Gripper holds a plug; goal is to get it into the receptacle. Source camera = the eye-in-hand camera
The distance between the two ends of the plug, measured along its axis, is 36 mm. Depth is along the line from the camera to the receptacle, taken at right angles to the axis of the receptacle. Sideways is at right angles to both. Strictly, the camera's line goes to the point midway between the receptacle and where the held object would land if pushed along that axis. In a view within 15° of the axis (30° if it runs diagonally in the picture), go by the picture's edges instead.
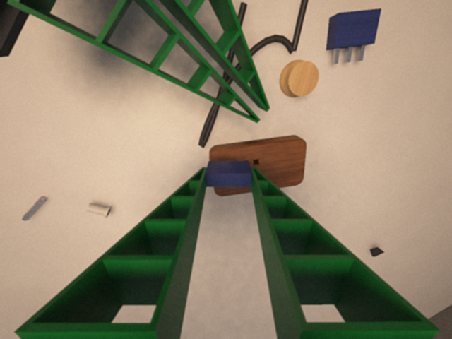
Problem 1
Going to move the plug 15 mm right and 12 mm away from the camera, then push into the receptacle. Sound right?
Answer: Not yet. Tilt the plug's rear end 6 deg right, pivoting on its leading end. Twist it 6 deg counterclockwise, as seen from its rear end. Then make that move, and guide it straight in.
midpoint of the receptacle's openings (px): (245, 163)
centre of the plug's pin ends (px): (228, 162)
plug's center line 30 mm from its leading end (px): (228, 176)
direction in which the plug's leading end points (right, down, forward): [0.00, -0.45, 0.89]
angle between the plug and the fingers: 0 deg
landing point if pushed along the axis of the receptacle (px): (227, 159)
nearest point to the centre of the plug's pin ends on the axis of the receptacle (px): (246, 167)
